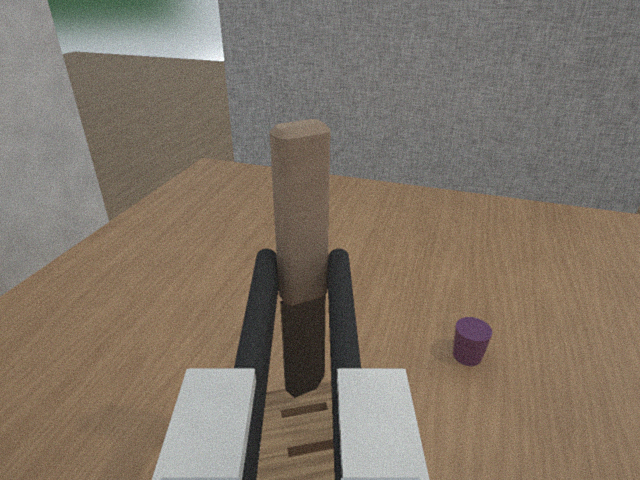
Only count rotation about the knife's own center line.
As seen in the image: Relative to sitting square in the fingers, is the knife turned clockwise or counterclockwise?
counterclockwise
